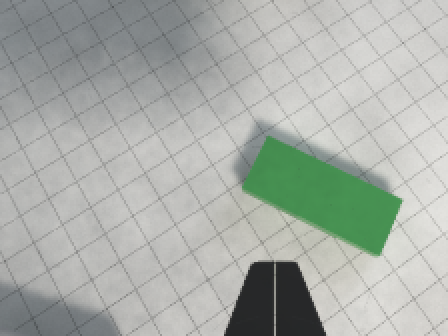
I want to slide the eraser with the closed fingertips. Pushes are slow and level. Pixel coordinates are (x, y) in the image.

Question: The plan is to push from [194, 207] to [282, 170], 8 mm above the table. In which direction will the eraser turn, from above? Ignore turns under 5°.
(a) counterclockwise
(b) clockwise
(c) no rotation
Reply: b
